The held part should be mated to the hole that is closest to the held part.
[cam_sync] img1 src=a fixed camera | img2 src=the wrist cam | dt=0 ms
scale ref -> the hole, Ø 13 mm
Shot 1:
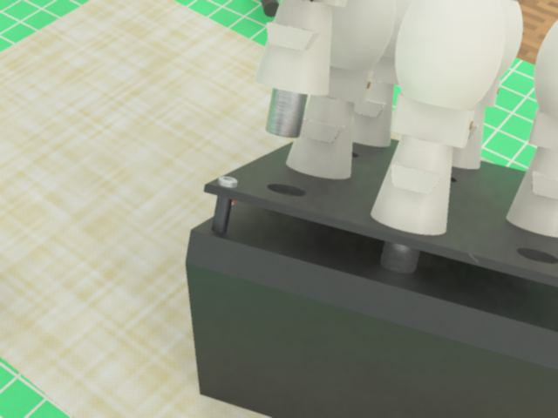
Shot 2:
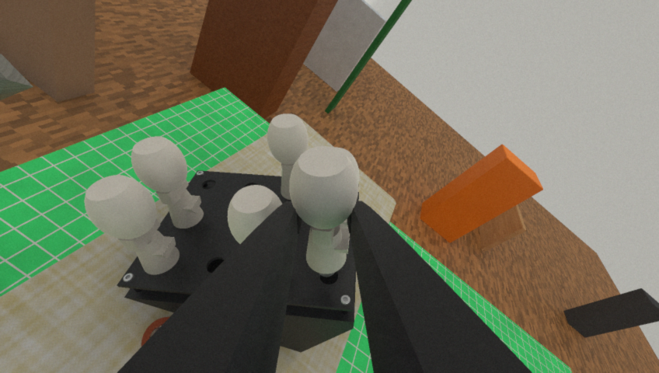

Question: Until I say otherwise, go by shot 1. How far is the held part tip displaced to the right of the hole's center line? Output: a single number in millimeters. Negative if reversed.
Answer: -4.9

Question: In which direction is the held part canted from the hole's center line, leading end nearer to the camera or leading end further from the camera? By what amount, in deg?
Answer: nearer, 1°

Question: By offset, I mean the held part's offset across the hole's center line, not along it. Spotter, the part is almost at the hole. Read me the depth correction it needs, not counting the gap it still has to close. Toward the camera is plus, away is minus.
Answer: +2.2 mm

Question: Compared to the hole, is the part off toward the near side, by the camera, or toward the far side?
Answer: Toward the far side, 2.2 mm.
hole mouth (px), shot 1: (286, 189)
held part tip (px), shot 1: (282, 133)
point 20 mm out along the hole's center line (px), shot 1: (298, 130)
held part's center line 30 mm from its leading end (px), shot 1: (299, 40)
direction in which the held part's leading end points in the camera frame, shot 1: [-0.19, 0.95, 0.25]
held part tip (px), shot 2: (326, 269)
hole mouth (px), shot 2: (328, 275)
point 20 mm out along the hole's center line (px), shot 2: (328, 259)
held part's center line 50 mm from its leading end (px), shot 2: (324, 217)
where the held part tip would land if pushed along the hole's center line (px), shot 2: (326, 282)
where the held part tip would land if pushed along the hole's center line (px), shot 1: (272, 185)
